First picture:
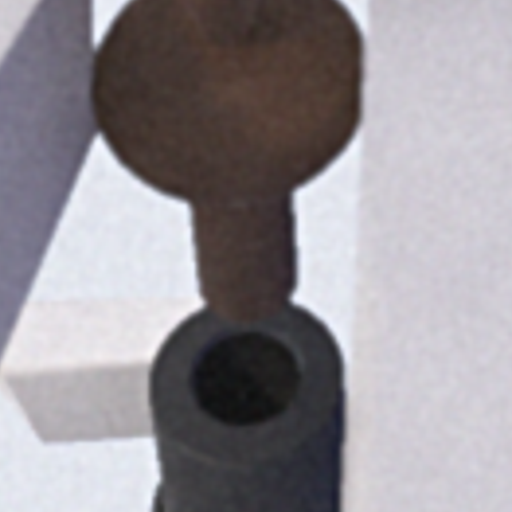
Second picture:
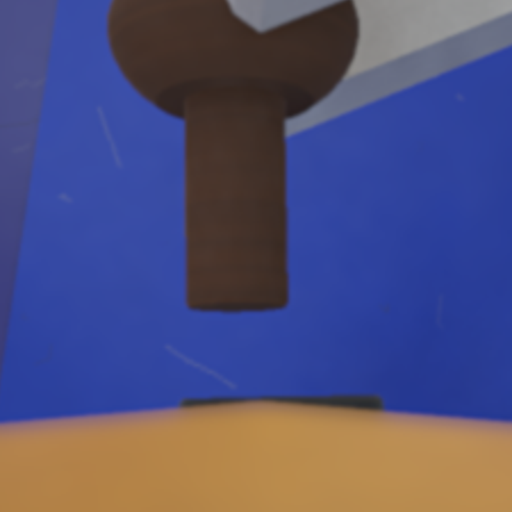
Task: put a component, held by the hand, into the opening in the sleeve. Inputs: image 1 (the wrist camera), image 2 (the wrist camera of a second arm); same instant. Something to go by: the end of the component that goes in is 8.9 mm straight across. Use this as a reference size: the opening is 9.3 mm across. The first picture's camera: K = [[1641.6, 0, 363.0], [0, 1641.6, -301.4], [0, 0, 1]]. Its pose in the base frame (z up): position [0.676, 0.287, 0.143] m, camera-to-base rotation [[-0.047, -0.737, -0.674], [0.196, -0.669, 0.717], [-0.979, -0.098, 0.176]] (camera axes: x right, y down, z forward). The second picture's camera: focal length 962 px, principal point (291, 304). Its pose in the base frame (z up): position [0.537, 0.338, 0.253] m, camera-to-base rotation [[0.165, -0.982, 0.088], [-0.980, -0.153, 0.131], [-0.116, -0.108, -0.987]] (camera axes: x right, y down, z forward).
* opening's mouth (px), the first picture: (246, 374)
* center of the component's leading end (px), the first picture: (248, 281)
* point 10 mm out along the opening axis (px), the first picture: (240, 299)
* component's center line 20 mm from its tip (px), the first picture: (234, 116)
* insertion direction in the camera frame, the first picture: [0.02, 0.85, 0.53]
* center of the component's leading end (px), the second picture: (237, 307)
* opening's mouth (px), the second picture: (281, 397)
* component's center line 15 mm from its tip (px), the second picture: (235, 136)
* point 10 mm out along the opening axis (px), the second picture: (279, 279)
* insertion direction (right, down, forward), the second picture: [0.02, 0.99, -0.10]
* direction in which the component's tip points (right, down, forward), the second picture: [0.02, 0.99, -0.10]
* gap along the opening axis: 8 mm
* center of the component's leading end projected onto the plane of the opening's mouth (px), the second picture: (238, 397)
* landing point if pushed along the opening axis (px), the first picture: (253, 338)
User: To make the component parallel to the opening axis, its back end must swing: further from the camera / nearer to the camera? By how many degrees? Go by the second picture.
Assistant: 0.0°
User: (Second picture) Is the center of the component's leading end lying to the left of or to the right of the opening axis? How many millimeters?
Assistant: 4 mm left
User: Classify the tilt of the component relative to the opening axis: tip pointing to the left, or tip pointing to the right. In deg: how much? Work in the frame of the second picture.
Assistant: 0.0°
